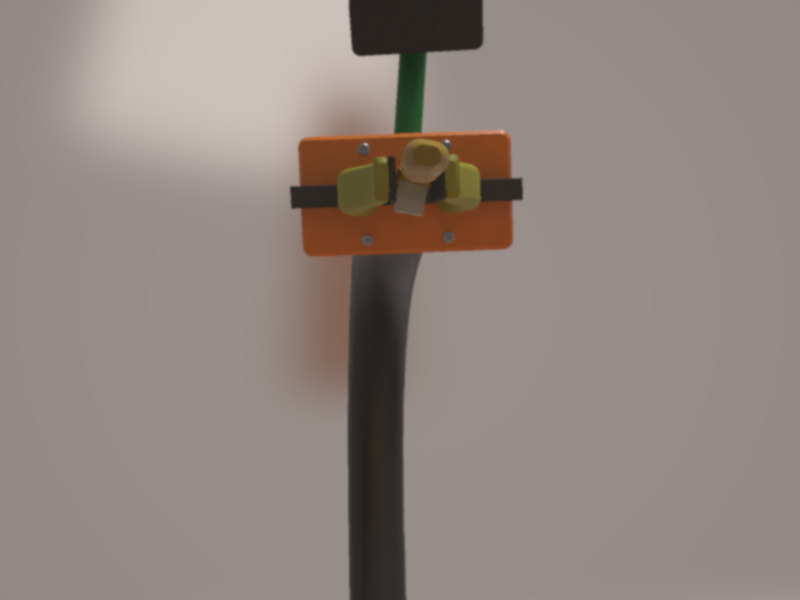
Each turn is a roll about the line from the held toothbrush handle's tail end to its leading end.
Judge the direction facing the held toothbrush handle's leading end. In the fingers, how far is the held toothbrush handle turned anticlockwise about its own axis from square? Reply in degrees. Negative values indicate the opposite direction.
-12
